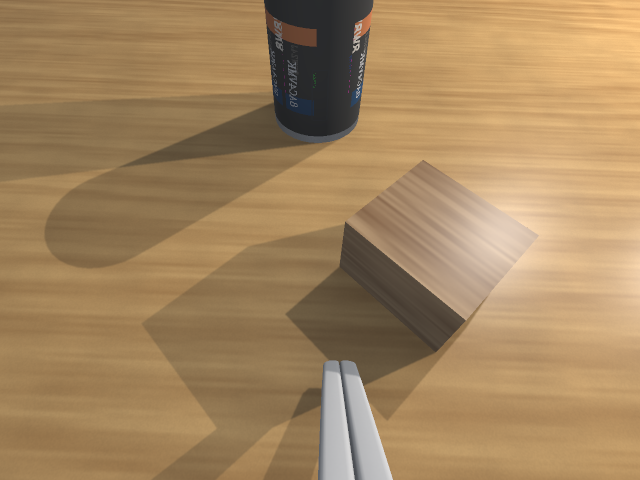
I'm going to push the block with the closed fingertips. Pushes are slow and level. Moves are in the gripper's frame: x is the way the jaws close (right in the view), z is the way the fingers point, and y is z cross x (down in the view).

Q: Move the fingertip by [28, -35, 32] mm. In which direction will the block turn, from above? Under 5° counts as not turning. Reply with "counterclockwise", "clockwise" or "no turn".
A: clockwise

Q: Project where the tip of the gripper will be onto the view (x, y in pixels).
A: [398, 259]
